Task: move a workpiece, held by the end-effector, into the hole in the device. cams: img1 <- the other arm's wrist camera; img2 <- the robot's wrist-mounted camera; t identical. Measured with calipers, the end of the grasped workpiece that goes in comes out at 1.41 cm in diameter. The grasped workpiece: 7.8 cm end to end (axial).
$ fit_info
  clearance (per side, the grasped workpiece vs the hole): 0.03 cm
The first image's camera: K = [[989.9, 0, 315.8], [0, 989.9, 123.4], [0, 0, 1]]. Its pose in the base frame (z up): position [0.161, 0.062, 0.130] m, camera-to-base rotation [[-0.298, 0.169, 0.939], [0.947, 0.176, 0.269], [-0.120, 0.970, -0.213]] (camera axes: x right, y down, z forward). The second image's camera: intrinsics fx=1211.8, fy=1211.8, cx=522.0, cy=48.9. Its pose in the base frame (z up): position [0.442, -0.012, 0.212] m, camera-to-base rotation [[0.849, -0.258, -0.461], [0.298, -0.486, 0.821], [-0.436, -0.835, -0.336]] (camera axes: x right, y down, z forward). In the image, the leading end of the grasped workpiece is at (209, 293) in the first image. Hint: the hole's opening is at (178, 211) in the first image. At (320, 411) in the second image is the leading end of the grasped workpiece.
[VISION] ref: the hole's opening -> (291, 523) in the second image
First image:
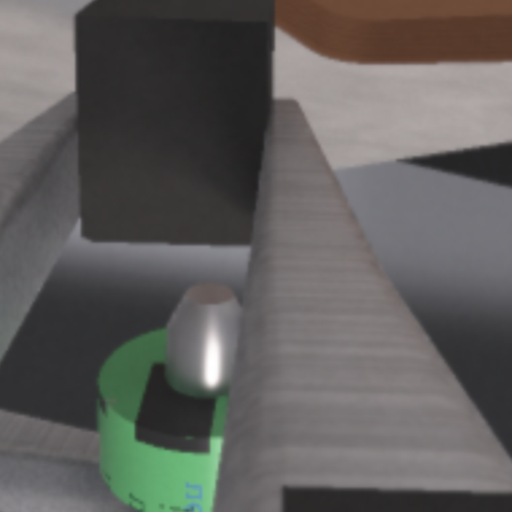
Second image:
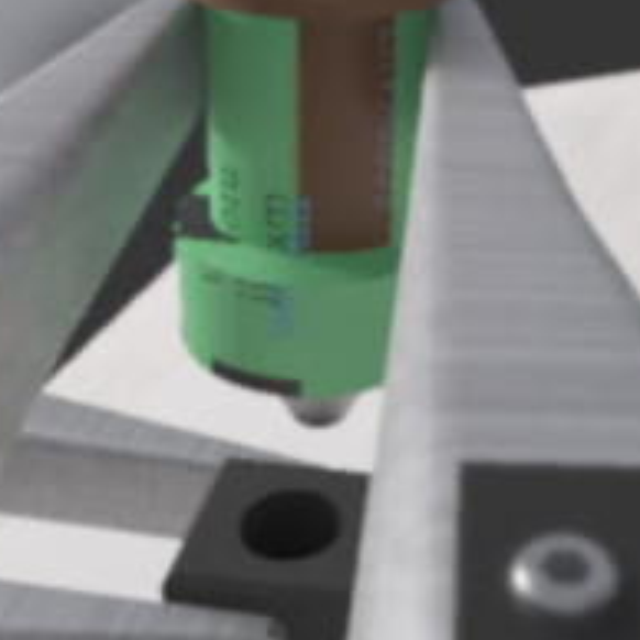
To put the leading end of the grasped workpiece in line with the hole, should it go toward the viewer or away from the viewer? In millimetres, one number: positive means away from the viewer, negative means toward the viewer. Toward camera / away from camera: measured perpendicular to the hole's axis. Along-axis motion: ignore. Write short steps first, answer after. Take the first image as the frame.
The first image: tip at (209, 293), hole at (178, 211)
The second image: tip at (320, 411), hole at (291, 523)
Let g be the gap along the axis, d the offset away from the first image's camera, and s the offset to the right in the first image
s ≈ 5.0 mm
In the first image it looks 13.7 mm out along the axis: 0.93 g - 0.37 d + 0.01 s = 13.7
In the second image it looks 4.1 mm across the axis (right is positive): 0.93 d + 0.37 s = 4.1
Solving: g = 15.6 mm, d = 2.4 mm
Answer: -2.4

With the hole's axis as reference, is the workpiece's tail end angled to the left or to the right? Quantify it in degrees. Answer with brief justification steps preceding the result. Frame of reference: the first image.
Tip at (209, 293)
30 mm back along its center line: (205, 448)
If it were straight, that would be at (208, 448)
The difference has a component of 2.7 px to the left
At about 5.72 px/mm, that's 2.7 / 5.72 = 0.5 mm
Its tail end leans asin(0.5 / 30) = 1° that way, so its tip points to the right
Answer: Left, 1 degree

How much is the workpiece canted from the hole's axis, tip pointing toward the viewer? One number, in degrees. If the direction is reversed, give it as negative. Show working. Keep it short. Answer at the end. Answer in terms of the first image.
Tip at (209, 293)
30 mm back along its center line: (205, 448)
If it were straight, that would be at (208, 448)
The difference has a component of 0.2 px away from the viewer
At about 3.41 px/mm, that's 0.2 / 3.41 = 0.1 mm
Its tail end leans asin(0.1 / 30) = 0° that way
Answer: 0

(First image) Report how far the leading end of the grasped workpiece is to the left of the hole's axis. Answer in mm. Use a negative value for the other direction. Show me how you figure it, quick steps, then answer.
Tip at (209, 293), hole at (178, 211)
Gap along the axis ≈ 15.7 mm
Pushed straight in, it lands at (210, 206)
Its miss has a component of 31.3 px to the right
Scale that way ≈ 6.24 px/mm
Offset = 31.3 / 6.24 = 5.0 mm
Answer: -5.0
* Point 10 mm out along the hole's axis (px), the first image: (179, 269)
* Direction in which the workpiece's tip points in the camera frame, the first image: [0.05, -0.96, -0.29]
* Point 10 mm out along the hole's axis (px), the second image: (290, 464)
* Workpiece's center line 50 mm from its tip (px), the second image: (320, 78)
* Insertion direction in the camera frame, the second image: [-0.06, 0.94, 0.32]
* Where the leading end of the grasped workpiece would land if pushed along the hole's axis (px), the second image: (320, 503)
